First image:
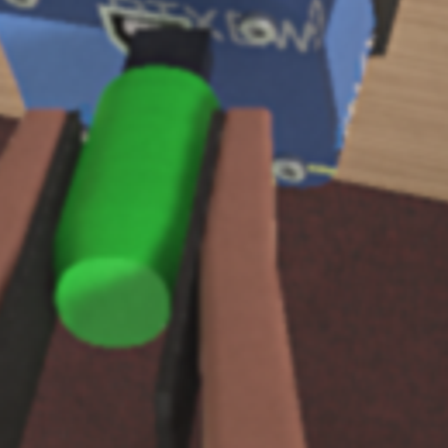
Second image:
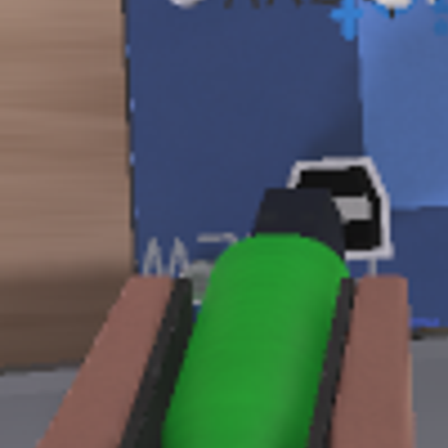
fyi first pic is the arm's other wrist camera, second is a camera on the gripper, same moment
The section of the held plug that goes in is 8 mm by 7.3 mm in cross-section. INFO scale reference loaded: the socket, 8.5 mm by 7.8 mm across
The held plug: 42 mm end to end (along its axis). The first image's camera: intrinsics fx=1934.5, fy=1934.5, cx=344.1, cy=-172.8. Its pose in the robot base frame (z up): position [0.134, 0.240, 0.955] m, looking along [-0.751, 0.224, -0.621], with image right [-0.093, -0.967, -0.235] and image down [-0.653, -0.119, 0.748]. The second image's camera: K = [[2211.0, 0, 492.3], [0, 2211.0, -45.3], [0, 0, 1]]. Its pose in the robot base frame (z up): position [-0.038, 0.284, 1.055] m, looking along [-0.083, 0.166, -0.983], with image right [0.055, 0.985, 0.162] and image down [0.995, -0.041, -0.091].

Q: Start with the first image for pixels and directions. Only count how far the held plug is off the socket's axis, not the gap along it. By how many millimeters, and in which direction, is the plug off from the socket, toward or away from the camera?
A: 2.0 mm toward the camera

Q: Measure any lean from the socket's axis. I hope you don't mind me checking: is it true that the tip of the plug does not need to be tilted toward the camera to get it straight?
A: No

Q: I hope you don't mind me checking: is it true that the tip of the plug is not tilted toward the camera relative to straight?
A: Yes

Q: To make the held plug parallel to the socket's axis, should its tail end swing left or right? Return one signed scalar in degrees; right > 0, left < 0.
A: -2

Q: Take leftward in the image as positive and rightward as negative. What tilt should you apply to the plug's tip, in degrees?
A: -2°

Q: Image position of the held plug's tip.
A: (175, 57)

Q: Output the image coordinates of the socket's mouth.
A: (151, 37)

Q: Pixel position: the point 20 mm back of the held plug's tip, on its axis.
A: (149, 159)

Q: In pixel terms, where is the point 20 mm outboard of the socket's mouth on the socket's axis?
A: (91, 201)

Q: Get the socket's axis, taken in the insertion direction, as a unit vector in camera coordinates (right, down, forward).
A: [0.24, -0.75, 0.62]

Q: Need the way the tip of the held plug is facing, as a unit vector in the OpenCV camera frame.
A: [0.04, -0.38, 0.92]

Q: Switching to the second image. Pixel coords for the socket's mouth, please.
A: (335, 209)

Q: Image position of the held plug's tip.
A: (299, 222)

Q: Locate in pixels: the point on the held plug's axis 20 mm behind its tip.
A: (269, 340)

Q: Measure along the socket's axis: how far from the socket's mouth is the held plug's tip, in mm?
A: 2.5 mm

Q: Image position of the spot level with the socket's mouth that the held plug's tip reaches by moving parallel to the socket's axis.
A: (297, 221)

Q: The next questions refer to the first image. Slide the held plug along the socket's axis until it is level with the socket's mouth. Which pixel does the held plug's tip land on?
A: (182, 37)

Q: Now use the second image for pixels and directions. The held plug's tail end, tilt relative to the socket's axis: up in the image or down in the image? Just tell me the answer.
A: Down

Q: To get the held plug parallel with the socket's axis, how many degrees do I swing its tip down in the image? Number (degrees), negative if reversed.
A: 28
